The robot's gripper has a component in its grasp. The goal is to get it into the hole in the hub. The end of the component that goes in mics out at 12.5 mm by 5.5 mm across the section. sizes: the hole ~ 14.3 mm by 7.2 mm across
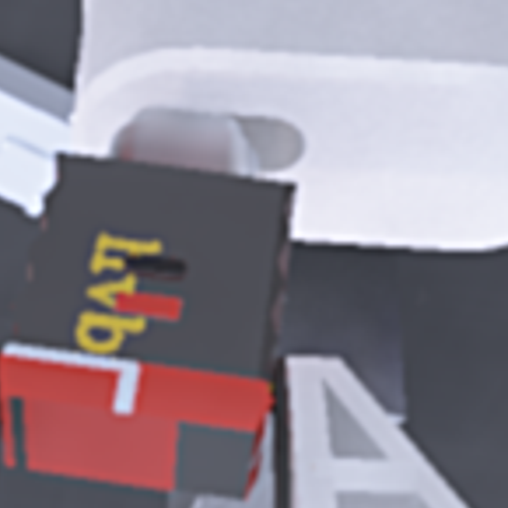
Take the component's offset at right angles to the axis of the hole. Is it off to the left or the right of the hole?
left

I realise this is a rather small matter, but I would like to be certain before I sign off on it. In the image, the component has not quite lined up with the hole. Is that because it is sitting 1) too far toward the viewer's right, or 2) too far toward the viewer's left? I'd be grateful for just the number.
2

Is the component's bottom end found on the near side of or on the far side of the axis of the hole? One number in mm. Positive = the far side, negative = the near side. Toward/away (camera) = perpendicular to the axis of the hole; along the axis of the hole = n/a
-2.3

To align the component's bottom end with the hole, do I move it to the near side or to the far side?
Far side

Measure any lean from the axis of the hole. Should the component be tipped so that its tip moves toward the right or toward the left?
Its tip should move toward the left.

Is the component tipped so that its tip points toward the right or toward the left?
Its tip points toward the right.

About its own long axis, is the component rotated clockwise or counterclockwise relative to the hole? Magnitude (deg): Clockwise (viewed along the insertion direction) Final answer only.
0°

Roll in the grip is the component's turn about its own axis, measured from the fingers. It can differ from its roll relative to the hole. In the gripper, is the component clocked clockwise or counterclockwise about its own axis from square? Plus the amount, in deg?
0°

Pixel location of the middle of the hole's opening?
(223, 143)

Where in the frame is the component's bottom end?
(188, 127)

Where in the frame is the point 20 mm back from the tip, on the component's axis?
(152, 312)

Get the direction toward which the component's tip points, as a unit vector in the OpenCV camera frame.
[0.16, -0.74, 0.65]

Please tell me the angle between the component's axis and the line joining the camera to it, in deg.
46

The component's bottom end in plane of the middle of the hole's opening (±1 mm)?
Yes

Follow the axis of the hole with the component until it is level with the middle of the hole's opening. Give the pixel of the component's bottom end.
(188, 122)
